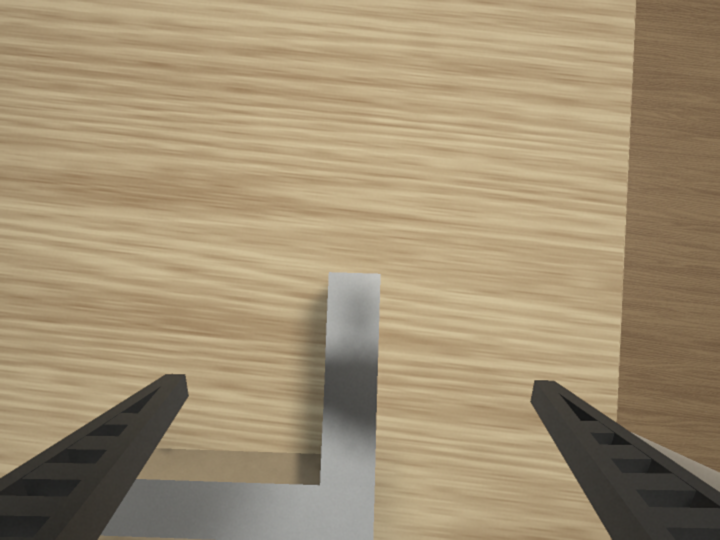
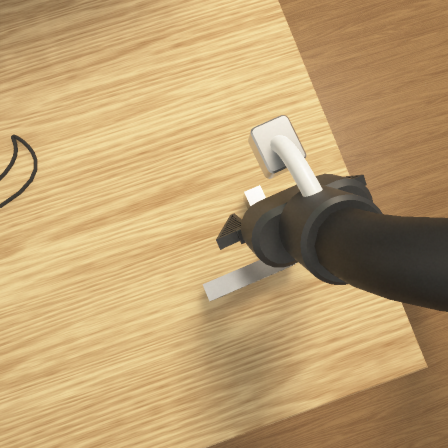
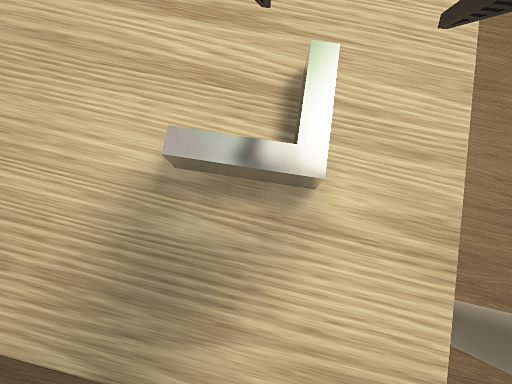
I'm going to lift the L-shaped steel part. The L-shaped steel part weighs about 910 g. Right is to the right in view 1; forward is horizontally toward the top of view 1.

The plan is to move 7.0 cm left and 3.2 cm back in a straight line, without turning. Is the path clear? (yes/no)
yes
